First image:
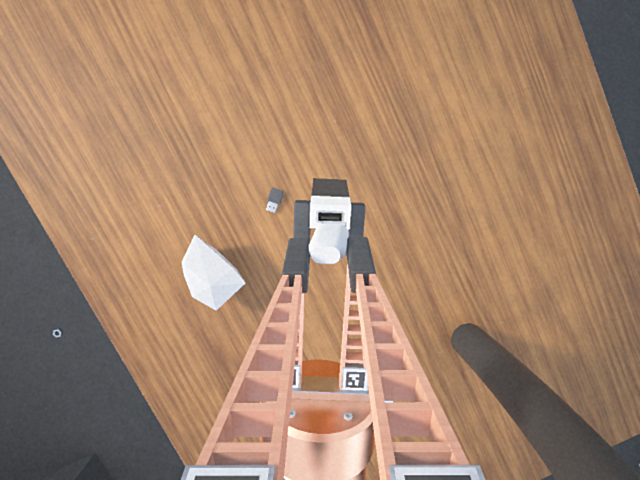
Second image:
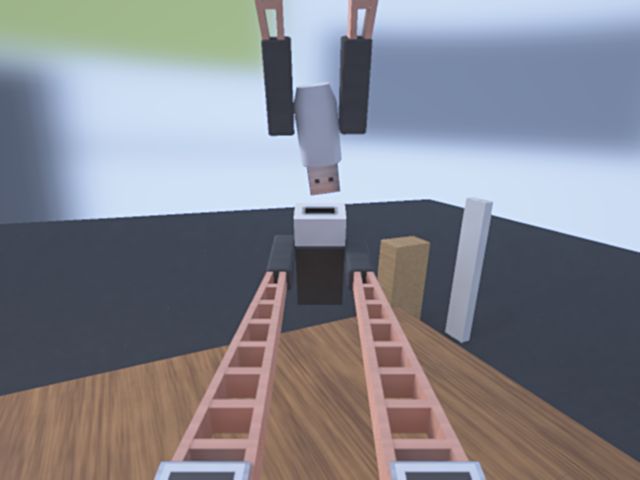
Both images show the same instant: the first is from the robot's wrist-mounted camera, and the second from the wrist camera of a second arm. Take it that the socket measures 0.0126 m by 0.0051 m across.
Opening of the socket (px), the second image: (320, 210)
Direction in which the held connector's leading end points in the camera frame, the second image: [0.12, 0.87, 0.48]
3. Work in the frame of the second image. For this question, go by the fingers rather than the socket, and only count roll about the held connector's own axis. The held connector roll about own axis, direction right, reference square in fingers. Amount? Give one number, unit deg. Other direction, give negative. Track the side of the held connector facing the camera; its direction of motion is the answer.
0
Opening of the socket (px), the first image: (330, 217)
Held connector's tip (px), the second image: (325, 192)
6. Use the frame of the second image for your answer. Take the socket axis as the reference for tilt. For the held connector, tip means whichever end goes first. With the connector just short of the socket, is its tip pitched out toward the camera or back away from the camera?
Out toward the camera
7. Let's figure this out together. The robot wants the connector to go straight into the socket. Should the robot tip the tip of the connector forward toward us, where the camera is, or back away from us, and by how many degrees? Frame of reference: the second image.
Back away from us, 6 degrees.
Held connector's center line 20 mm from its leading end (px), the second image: (319, 141)
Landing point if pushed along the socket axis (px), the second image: (325, 211)
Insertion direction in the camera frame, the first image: [0.01, -0.43, 0.90]
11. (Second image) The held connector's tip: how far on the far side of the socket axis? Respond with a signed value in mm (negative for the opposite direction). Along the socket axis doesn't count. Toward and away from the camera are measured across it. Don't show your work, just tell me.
-0.7
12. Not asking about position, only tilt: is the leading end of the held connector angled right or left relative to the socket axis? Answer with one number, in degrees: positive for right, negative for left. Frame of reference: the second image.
7
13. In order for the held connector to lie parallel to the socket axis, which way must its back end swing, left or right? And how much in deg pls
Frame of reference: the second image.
7 deg right
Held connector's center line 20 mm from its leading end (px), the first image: (330, 238)
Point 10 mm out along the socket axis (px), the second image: (320, 188)
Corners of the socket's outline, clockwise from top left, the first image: (318, 212), (342, 213), (341, 222), (317, 221)
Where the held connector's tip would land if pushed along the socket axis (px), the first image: (334, 218)
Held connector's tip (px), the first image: (334, 225)
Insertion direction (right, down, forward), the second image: [0.00, 0.82, 0.57]
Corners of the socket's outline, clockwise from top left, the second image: (304, 207), (335, 207), (335, 213), (304, 213)
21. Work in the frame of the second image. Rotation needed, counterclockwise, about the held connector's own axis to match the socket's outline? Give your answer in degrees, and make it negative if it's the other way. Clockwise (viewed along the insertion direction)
-4
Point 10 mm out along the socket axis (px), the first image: (330, 224)
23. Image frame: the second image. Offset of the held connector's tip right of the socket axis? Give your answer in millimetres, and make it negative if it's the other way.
2.1
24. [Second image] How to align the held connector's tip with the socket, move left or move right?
Left
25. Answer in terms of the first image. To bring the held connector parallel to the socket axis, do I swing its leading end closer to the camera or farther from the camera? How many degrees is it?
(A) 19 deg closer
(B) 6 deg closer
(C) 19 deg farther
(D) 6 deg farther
B
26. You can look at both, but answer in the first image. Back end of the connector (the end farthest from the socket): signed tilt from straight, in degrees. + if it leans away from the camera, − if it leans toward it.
-6°
